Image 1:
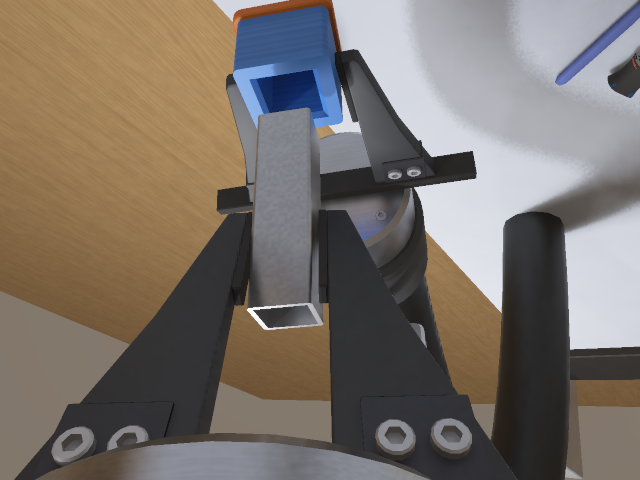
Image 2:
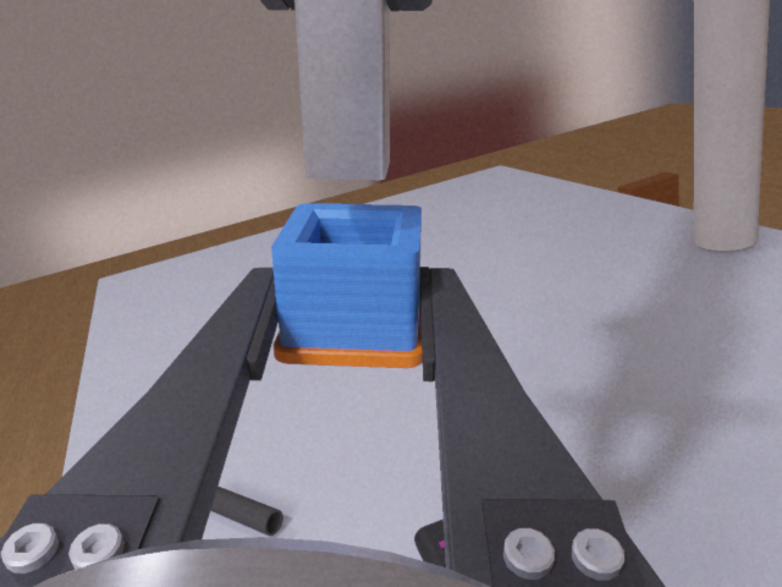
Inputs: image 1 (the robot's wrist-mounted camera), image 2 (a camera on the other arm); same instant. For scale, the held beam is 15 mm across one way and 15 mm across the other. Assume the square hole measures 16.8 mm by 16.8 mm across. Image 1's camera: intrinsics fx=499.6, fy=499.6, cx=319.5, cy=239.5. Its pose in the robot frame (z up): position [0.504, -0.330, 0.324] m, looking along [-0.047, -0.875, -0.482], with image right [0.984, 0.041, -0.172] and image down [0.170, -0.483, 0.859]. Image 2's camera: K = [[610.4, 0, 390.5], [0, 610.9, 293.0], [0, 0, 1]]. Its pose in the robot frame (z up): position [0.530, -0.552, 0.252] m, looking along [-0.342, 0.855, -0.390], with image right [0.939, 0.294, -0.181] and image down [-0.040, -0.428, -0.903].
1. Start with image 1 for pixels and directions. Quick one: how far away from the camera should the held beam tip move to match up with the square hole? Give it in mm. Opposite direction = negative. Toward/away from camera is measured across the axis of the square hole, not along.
-0.1
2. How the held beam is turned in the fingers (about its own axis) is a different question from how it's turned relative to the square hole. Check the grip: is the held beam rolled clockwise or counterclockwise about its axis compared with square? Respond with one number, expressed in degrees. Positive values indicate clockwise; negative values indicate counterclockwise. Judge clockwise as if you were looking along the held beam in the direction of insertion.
-9.2
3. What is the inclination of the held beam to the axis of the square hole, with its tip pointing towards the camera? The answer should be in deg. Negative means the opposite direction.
-0.4
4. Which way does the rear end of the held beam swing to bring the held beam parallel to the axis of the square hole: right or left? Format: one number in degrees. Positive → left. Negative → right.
0.0
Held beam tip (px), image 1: [289, 129]
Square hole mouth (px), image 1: [291, 98]
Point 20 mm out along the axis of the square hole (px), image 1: [290, 151]
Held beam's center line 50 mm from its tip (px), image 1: [287, 288]
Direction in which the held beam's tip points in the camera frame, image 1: [-0.02, -0.87, 0.49]
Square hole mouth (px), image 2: [352, 225]
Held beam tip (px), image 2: [349, 169]
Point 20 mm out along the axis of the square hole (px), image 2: [349, 126]
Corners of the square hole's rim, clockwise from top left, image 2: [318, 211], [395, 213], [390, 242], [304, 239]
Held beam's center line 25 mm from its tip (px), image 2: [345, 30]
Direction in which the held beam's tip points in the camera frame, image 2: [0.00, 0.90, 0.44]
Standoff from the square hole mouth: 11.8 mm
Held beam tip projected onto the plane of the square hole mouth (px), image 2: [351, 225]
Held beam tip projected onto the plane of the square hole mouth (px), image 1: [290, 99]
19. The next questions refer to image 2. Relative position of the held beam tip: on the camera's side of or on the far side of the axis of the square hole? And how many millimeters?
0.0 mm
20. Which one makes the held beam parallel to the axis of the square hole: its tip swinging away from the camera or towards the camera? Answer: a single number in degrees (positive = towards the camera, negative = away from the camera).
-0.4
